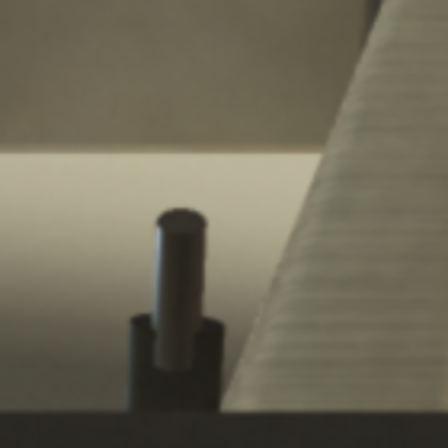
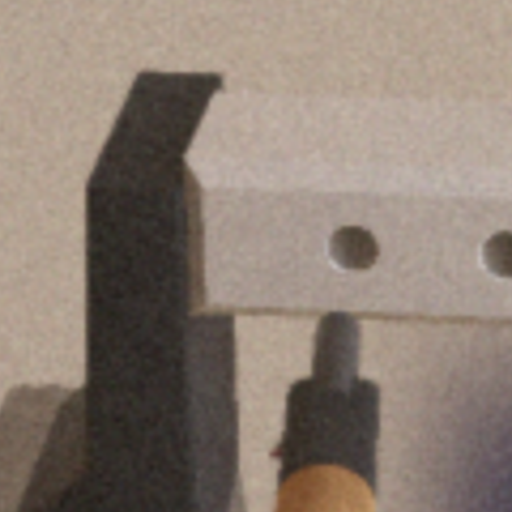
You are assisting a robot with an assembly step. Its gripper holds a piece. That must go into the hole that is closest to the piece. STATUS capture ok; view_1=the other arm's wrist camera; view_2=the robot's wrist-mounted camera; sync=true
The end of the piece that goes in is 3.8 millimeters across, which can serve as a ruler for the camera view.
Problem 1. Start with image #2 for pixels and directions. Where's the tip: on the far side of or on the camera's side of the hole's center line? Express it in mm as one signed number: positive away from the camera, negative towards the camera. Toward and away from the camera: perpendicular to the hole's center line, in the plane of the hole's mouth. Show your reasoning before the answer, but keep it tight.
Image #2: tip at x=338, y=329, hole at x=352, y=249
Image #1: tip at x=181, y=221, hole at x=178, y=112
Let g be the gap along the axis, d the offset away from image #2's camera, and s the offset to the right in image #2
s ≈ 0.6 mm
In image #2 it looks 6.6 mm out along the axis: 0.46 g + 0.89 d = 6.6
In image #1 it looks 8.0 mm out along the axis: 0.87 g + 0.49 d + 0.04 s = 8.0
Solving: g = 7.0 mm, d = 3.8 mm
So: 3.8

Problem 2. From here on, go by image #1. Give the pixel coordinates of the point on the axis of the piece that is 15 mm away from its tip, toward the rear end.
x=174, y=387

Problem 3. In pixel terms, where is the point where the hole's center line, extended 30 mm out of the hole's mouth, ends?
x=199, y=432

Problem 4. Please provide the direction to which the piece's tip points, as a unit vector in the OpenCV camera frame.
[0.09, -0.92, -0.39]

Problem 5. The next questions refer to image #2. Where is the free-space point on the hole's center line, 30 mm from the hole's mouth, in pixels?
x=301, y=438

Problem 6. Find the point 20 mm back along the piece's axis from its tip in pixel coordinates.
x=327, y=470

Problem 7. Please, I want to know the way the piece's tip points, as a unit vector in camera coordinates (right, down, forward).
[0.00, -0.34, 0.94]

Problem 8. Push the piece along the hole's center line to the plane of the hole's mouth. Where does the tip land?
x=348, y=289

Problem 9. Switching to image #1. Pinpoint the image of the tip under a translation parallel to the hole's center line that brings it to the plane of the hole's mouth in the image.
x=176, y=139
